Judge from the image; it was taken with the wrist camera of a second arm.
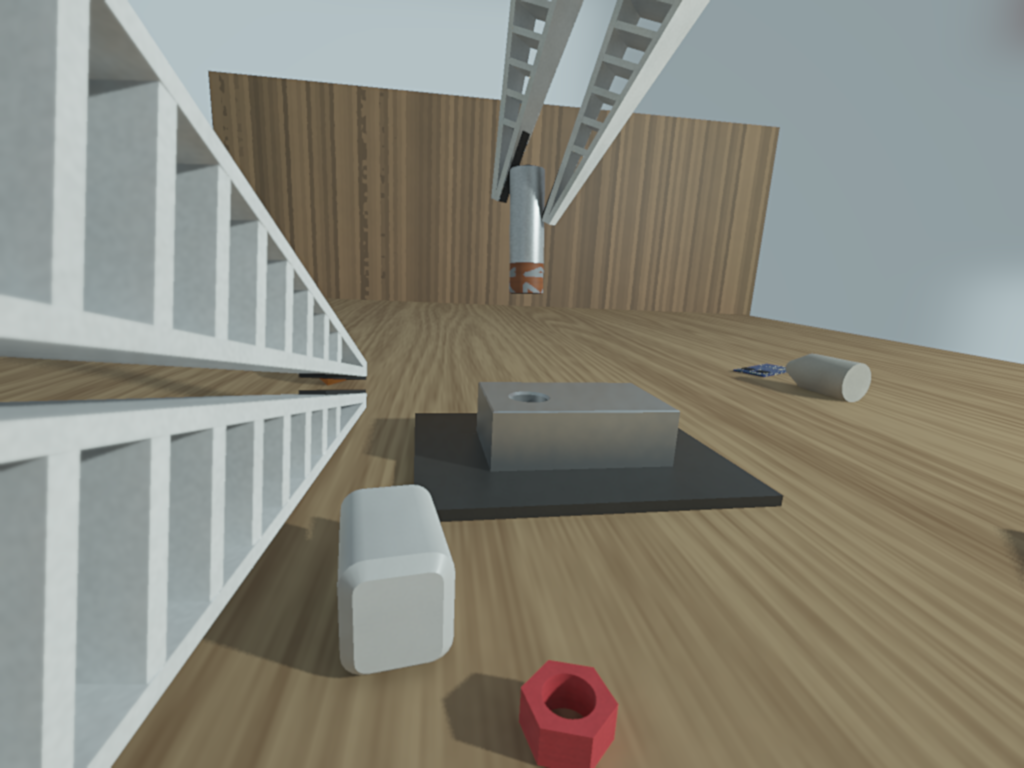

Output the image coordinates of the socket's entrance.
(529, 396)
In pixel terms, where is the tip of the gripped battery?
(525, 293)
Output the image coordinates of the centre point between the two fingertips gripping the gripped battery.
(522, 211)
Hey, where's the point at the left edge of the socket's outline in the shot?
(510, 395)
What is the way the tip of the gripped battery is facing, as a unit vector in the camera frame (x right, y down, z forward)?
[-0.01, 0.99, 0.16]
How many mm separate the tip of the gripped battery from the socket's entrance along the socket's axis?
45 mm
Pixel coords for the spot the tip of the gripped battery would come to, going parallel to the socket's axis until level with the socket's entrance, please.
(520, 397)
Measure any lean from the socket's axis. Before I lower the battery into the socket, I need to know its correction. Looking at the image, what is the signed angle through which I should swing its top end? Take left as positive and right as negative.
-2°
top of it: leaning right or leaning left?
left
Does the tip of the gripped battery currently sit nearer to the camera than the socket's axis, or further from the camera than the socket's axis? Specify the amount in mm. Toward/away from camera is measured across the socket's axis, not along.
2 mm nearer
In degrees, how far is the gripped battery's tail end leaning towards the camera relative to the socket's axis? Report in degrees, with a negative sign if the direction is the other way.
-4
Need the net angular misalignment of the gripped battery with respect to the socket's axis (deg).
5
